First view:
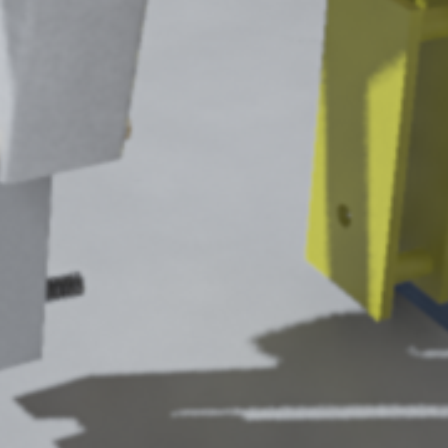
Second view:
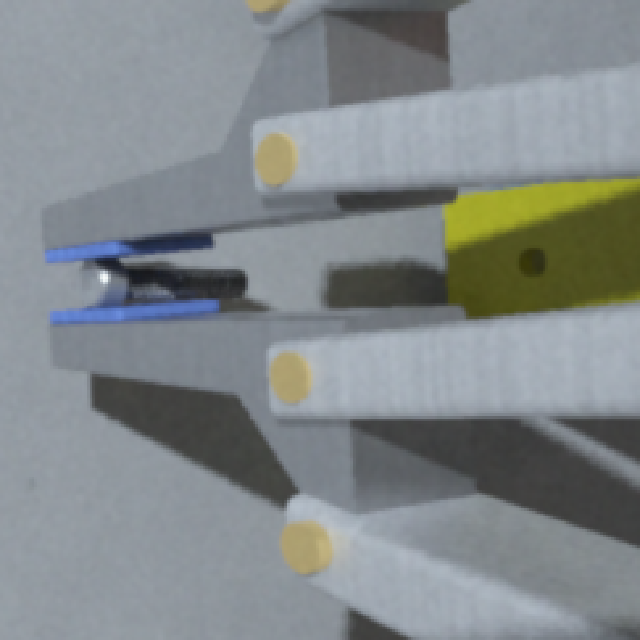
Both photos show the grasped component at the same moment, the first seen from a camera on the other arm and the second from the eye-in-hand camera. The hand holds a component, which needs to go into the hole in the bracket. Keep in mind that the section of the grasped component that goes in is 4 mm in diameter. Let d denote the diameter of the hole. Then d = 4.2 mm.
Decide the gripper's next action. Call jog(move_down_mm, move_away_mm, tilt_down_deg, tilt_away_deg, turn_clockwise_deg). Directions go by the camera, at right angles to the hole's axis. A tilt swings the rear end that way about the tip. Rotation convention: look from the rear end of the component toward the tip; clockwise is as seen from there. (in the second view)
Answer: jog(-1.0, -0.1, 3, 0, 0)
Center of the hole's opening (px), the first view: (343, 215)
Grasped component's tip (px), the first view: (80, 283)
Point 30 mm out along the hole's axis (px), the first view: (188, 253)
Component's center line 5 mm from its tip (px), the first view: (49, 290)
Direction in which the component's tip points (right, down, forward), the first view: [0.84, -0.12, 0.53]
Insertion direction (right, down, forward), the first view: [0.81, -0.14, 0.57]
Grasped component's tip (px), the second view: (238, 283)
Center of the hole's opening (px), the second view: (532, 262)
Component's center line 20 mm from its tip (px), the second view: (100, 283)
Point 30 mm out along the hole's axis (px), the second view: (360, 270)
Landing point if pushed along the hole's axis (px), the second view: (532, 269)
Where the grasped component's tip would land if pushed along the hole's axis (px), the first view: (347, 218)
